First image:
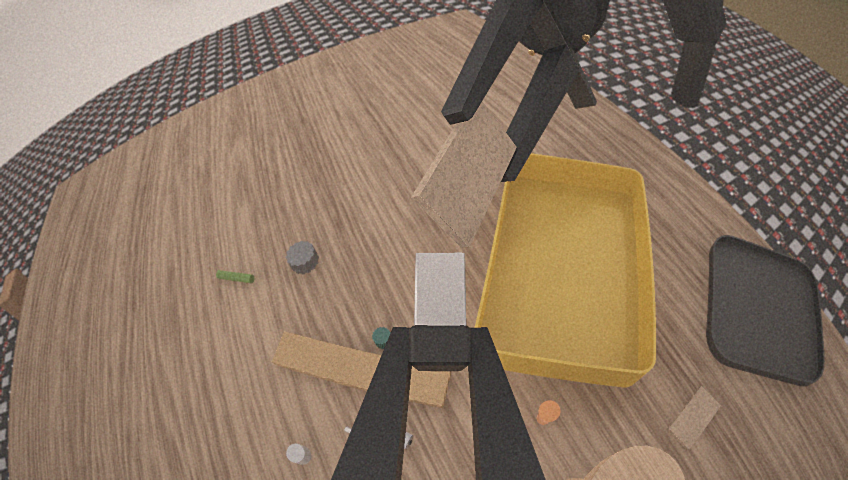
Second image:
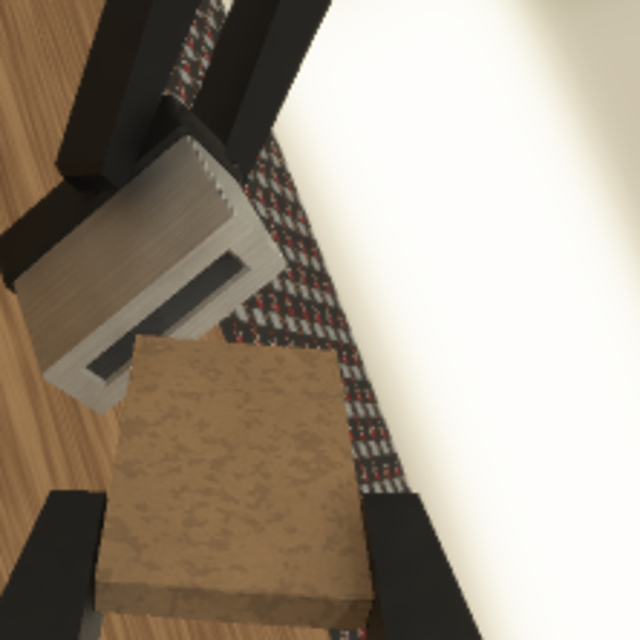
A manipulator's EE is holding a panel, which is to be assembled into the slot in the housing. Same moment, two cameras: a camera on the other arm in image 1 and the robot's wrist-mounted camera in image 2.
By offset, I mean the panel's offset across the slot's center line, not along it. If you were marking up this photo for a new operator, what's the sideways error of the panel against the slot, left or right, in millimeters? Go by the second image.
Right, 8 mm
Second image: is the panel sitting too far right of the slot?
yes
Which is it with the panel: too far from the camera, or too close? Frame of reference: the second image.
Too close to the camera, 3 mm.
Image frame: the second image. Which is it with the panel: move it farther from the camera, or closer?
Move it farther from the camera, 3 mm.
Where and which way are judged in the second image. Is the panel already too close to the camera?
Yes
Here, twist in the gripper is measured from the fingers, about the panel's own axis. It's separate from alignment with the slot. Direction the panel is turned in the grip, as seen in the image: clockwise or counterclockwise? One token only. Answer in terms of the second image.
clockwise
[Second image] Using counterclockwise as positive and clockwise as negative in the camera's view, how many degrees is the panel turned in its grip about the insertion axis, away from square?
-5°
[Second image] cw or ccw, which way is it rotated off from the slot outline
cw
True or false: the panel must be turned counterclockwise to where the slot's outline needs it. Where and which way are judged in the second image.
True
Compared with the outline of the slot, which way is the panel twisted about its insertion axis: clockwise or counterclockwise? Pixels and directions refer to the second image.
It's twisted clockwise.
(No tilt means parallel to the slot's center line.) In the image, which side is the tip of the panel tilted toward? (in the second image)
Right
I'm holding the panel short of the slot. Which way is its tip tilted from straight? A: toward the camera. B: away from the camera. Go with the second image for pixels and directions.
B
